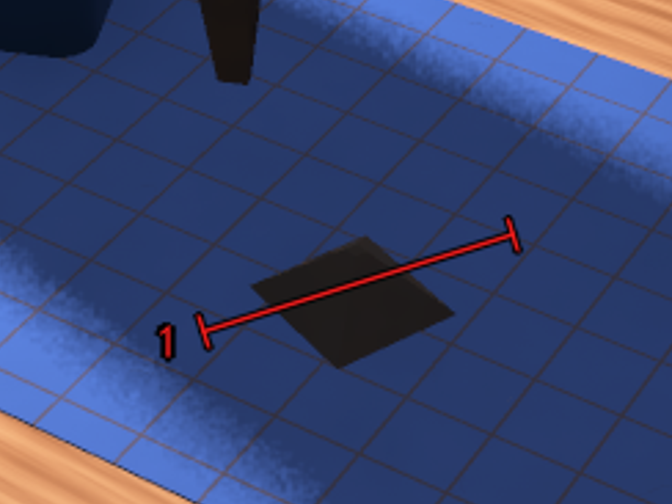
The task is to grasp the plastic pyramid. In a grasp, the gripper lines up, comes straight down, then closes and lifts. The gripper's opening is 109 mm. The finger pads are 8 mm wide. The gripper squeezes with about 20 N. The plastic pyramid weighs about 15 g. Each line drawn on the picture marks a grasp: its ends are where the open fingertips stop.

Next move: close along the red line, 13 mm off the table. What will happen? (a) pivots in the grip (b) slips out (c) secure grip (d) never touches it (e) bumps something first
b
